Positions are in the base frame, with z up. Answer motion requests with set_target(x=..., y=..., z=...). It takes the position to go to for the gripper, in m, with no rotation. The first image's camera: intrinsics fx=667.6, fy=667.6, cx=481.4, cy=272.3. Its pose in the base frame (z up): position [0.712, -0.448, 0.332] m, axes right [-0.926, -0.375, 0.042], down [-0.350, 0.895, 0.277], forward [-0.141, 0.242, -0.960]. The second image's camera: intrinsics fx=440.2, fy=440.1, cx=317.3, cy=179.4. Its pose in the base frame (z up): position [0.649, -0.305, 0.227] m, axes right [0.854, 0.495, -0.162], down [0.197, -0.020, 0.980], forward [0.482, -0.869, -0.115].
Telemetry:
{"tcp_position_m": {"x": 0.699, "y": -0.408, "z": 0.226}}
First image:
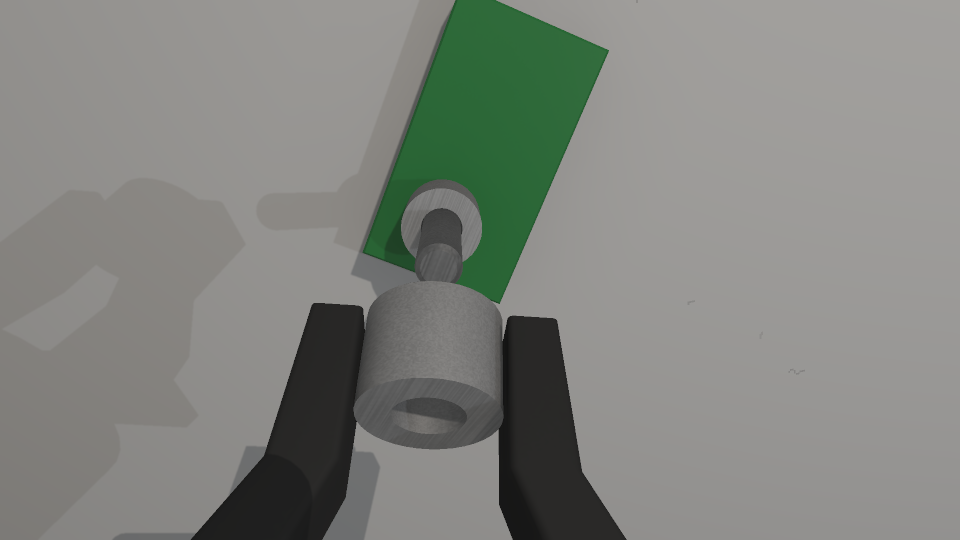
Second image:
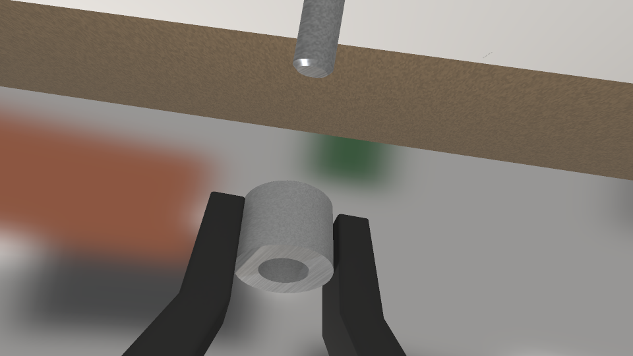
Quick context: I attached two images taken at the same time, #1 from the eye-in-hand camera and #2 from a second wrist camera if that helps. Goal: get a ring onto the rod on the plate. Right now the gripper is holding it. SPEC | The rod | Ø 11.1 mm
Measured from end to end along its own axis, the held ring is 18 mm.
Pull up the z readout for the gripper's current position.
0.226 m
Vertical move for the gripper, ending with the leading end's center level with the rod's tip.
set_target(x=0.699, y=-0.408, z=0.189)
